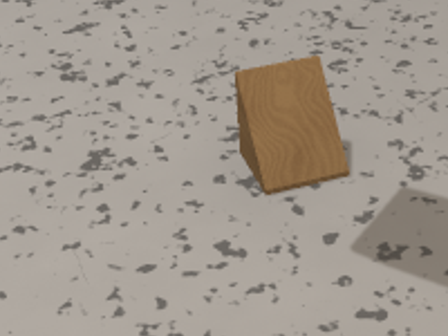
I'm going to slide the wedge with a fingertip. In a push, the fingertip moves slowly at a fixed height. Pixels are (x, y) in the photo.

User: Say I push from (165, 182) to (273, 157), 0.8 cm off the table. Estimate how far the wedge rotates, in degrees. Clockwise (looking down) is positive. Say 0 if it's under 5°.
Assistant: -20
